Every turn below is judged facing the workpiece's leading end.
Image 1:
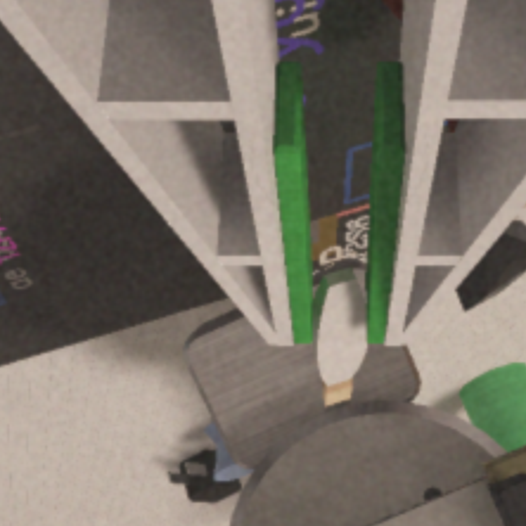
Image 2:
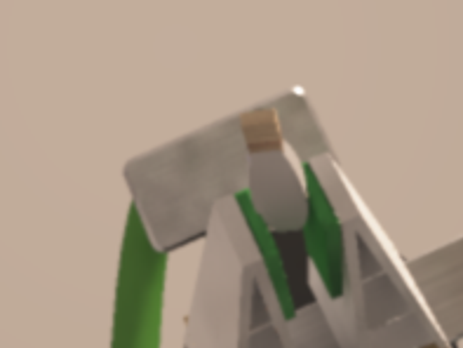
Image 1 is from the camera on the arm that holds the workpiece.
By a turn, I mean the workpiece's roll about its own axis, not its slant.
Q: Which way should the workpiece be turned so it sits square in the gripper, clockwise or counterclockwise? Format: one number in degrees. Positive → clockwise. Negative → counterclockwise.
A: -20
